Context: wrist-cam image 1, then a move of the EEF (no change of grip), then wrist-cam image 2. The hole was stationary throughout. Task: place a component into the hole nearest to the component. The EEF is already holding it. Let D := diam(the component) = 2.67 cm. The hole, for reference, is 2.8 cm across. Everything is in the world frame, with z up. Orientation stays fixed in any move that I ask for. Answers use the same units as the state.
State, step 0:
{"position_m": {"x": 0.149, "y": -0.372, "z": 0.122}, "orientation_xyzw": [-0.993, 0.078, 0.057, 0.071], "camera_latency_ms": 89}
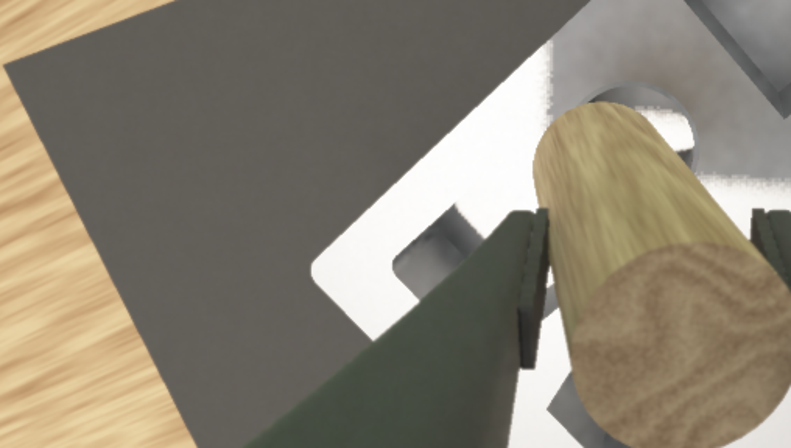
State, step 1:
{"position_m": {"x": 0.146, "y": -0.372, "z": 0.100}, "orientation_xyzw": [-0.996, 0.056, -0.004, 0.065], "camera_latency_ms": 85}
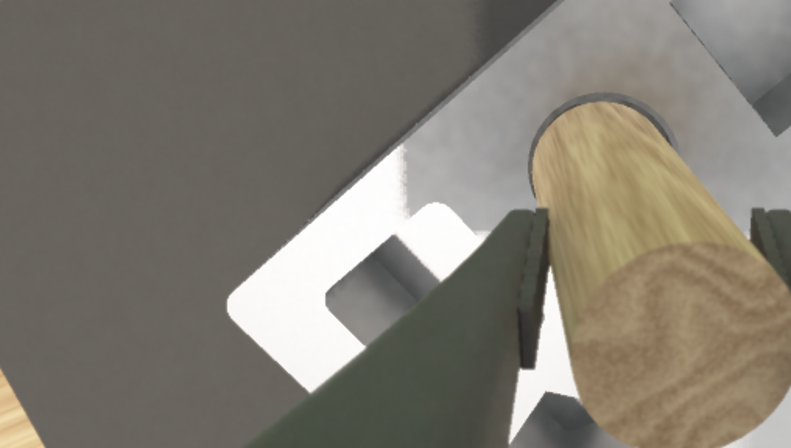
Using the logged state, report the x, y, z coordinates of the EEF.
{"x": 0.146, "y": -0.372, "z": 0.100}
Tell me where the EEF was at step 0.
{"x": 0.149, "y": -0.372, "z": 0.122}
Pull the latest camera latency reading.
85 ms
